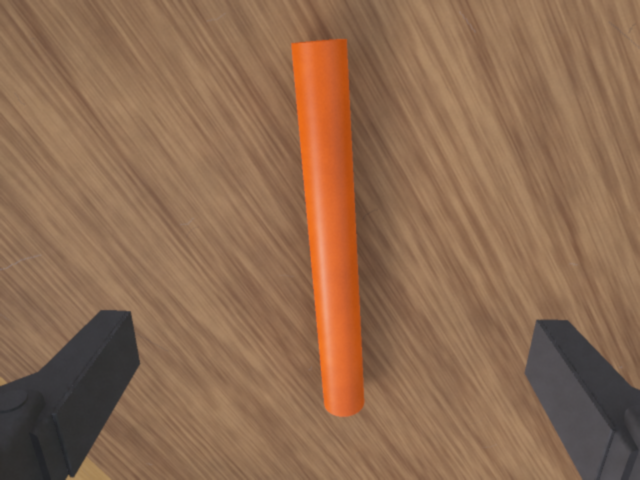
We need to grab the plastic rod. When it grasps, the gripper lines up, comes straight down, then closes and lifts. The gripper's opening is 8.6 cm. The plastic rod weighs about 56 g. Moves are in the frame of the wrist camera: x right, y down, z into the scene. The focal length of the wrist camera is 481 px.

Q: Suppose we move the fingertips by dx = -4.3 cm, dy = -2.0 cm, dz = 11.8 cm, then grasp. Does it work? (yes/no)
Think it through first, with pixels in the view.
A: Open fingertips: (141, 243) and (325, 246)
Their height above the table: 0.7 cm
Way in: a finger hits the plastic rod at (332, 246).
Answer: no
